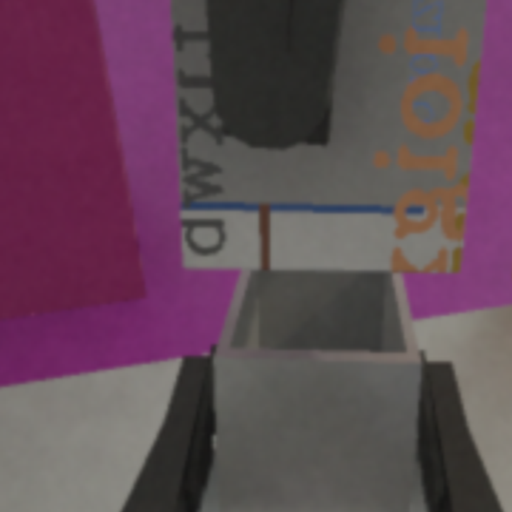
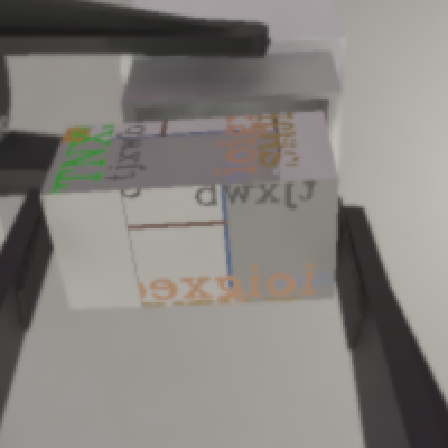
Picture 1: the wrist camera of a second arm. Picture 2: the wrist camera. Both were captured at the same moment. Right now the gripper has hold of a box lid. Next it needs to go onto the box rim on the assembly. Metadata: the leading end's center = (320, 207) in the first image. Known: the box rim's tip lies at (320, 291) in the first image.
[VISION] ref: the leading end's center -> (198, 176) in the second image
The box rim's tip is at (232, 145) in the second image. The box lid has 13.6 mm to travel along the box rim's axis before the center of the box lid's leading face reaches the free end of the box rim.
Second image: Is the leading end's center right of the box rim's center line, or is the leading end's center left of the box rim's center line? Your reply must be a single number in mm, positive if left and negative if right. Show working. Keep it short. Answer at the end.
Leading end at (198, 176), box rim at (232, 145)
Gap along the axis ≈ 13.6 mm
Pushed straight on, it lands at (201, 145)
Its miss has a component of 31.4 px left
Scale that way ≈ 4.31 px/mm
Offset = 31.4 / 4.31 = 7.3 mm
So: +7.3
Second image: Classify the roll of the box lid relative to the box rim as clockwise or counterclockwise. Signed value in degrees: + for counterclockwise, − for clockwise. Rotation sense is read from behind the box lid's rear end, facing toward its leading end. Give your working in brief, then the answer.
Across its leading end, its midline runs from (80, 183) to (322, 169)
Matched to the box rim, that would run from (79, 180) to (321, 171)
So it's rolled about 1° counterclockwise
So: +1
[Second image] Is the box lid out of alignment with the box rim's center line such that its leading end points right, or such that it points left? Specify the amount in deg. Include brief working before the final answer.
Leading end at (198, 176)
20 mm back along its center line: (194, 230)
If it were straight, that would be at (195, 231)
The difference has a component of 0.4 px left
At about 5.17 px/mm, that's 0.4 / 5.17 = 0.1 mm
Its rear end leans asin(0.1 / 20) = 0° that way
So: 0°
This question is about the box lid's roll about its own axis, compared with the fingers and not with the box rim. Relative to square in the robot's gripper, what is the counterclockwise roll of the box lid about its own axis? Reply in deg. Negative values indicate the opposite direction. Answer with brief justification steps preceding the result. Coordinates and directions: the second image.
Across its leading end, its midline runs from (80, 183) to (322, 169)
Square in the fingers, that would run from (78, 168) to (320, 184)
So it's rolled about 8° counterclockwise
So: +8
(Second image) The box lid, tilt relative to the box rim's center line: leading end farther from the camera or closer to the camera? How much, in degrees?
0°
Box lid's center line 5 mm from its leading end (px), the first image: (321, 167)
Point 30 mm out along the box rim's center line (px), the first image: (326, 64)
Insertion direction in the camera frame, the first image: [-0.03, 0.90, 0.44]
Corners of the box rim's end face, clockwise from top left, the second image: (120, 102), (343, 91), (337, 184), (134, 192)
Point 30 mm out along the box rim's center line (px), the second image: (232, 220)
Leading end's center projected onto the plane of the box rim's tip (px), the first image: (317, 309)
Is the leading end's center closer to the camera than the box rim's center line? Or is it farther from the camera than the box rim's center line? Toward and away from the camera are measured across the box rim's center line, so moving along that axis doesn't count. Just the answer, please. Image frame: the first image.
Closer
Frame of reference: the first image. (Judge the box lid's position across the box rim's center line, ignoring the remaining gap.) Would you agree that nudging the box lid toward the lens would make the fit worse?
Yes
